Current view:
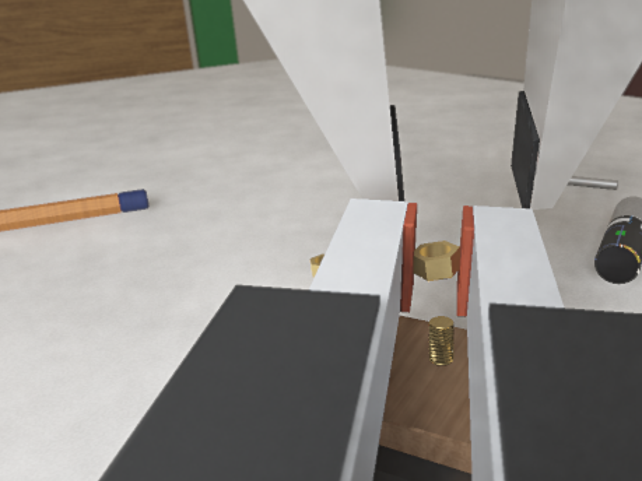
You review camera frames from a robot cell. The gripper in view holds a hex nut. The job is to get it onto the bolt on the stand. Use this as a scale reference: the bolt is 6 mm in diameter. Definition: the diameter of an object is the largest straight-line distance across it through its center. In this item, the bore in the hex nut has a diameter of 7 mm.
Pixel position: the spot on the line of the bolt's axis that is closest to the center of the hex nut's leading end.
[441, 270]

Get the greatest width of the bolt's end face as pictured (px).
25

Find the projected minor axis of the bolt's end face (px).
13

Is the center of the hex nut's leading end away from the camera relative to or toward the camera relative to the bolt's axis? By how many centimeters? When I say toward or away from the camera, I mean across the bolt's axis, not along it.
0.03 cm toward

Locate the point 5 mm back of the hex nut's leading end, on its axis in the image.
[435, 250]

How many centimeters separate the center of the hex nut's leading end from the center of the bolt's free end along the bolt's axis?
1.33 cm

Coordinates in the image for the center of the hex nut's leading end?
[437, 271]

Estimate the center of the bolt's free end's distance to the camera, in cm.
14.9 cm

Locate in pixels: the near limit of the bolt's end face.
[441, 328]

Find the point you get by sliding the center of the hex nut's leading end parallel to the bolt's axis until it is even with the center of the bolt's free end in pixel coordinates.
[437, 322]

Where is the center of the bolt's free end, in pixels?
[441, 321]

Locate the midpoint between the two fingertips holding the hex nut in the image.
[437, 246]
